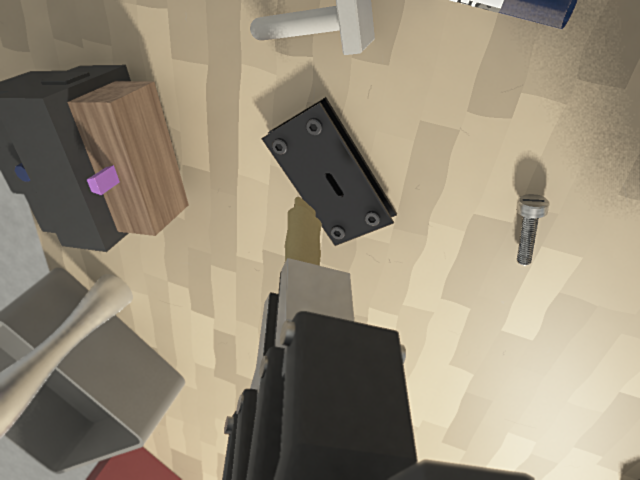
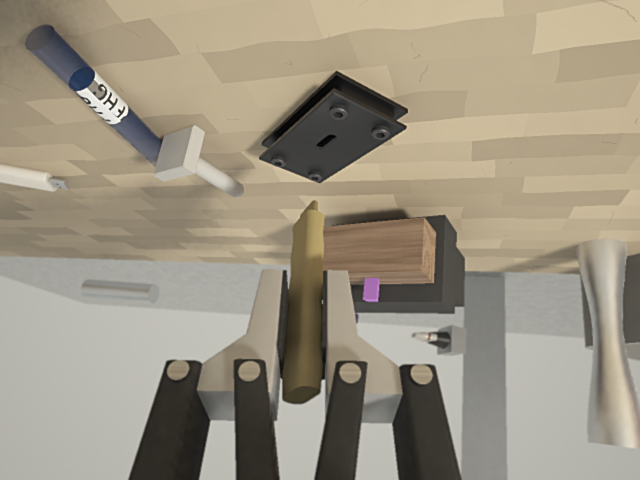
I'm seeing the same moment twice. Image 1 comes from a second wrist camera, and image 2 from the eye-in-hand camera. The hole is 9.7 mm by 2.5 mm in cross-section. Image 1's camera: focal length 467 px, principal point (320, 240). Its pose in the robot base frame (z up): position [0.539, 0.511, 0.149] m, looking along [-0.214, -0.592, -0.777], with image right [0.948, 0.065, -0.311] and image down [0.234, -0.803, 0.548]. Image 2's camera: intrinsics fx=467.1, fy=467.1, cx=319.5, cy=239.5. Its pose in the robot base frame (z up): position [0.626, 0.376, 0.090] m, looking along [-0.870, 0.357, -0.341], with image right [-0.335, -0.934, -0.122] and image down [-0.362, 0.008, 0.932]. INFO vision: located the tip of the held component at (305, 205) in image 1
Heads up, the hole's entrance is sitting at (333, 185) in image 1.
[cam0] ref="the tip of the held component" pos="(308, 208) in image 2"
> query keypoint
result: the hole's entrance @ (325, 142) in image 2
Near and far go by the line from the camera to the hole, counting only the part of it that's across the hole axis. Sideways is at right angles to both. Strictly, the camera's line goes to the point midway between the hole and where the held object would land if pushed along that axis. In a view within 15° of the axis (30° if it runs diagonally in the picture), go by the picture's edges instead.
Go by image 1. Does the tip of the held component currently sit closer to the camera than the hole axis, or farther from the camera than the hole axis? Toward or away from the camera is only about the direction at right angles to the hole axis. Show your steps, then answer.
Image 1: tip at (305, 205), hole at (333, 185)
Image 2: tip at (308, 208), hole at (325, 142)
Let g be the gap along the axis, d the offset away from image 1's camera, and s the offset to the right in image 1
s ≈ -4.4 mm
In image 1 it looks 10.0 mm out along the axis: 0.54 g + 0.84 d + 0.02 s = 10.0
In image 2 it looks 21.4 mm out along the axis: 0.85 g + 0.01 d - 0.53 s = 21.4
Solving: g = 22.5 mm, d = -2.4 mm
Answer: closer
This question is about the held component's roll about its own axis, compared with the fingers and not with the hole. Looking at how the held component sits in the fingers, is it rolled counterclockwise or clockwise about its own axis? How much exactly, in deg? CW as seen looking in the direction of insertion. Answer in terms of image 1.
clockwise, 32°
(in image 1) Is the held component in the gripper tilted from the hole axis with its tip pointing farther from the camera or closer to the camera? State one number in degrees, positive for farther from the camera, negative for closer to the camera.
-4
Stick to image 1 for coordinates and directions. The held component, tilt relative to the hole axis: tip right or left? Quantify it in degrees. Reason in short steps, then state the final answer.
Tip at (305, 205)
20 mm back along its center line: (302, 254)
If it were straight, that would be at (281, 239)
The difference has a component of 25.7 px right
At about 3.51 px/mm, that's 25.7 / 3.51 = 7.3 mm
Its tail end leans asin(7.3 / 20) = 21° that way, so its tip points left
Answer: left, 21°
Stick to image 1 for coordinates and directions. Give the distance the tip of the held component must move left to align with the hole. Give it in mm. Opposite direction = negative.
-4.4
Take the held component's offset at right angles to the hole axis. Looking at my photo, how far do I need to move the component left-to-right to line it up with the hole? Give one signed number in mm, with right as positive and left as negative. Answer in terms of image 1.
+4.4 mm
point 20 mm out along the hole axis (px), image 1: (315, 213)
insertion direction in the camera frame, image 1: [0.31, -0.55, 0.78]
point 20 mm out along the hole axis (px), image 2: (318, 197)
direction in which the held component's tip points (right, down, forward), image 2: [0.01, -0.75, 0.66]
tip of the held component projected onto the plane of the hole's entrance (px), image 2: (317, 147)
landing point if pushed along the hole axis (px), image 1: (326, 174)
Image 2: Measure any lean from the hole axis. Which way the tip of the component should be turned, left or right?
It should be turned to the right.
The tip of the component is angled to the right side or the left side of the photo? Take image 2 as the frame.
It is angled to the left side.
